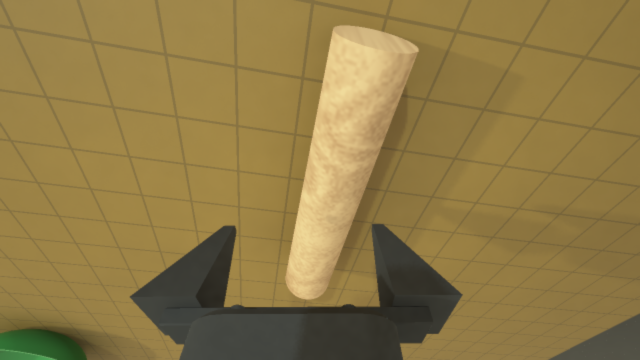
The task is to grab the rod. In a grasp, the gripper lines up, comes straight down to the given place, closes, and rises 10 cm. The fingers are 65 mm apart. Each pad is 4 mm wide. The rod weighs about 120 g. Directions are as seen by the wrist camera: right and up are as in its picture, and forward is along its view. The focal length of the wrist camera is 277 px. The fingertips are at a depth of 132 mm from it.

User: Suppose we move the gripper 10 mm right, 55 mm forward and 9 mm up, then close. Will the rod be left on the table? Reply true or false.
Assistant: false

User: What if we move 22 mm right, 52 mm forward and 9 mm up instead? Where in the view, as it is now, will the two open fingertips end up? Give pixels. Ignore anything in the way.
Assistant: (291, 200) and (389, 199)

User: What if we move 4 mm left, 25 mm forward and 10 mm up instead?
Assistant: (242, 202) and (357, 201)

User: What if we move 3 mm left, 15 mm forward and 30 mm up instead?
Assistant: (238, 167) and (360, 166)

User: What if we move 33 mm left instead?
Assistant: (166, 227) and (301, 226)

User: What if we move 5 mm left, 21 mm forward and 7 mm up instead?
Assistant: (238, 208) and (355, 207)

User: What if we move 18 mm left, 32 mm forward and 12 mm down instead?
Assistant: (222, 238) and (331, 237)

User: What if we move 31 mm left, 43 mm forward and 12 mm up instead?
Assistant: (206, 197) and (309, 196)
